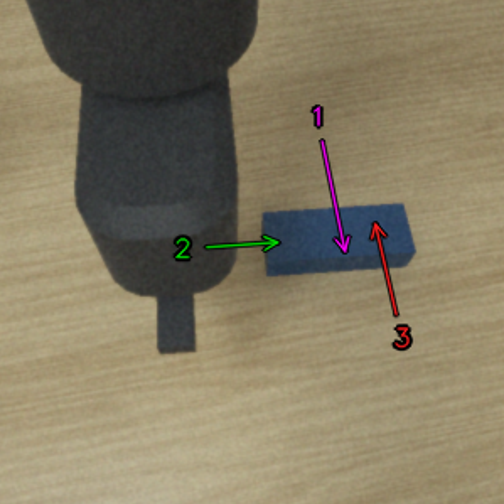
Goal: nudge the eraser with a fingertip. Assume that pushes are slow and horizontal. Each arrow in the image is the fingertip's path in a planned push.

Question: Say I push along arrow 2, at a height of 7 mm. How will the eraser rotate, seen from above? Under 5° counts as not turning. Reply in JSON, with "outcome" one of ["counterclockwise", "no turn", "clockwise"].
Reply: {"outcome": "no turn"}
